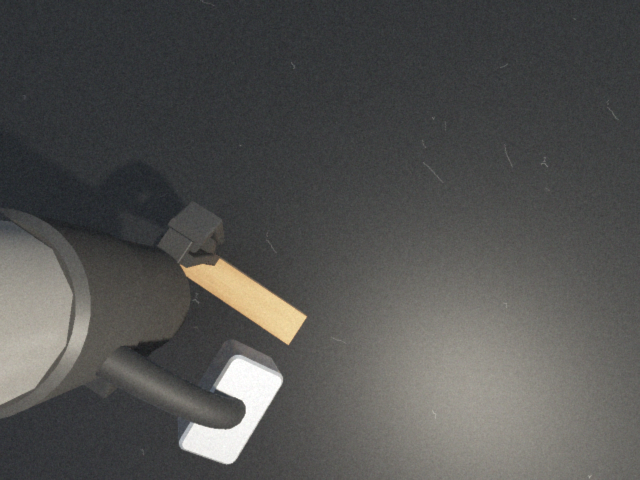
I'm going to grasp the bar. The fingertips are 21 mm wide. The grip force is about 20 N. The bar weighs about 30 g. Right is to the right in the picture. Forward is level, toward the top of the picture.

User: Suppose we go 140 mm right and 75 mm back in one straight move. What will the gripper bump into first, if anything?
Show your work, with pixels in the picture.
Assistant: Path of the gripper's tip: [180, 294] to [363, 395]
Height above the table: 34 mm to 34 mm
Nothing is in the way.
Answer: Nothing
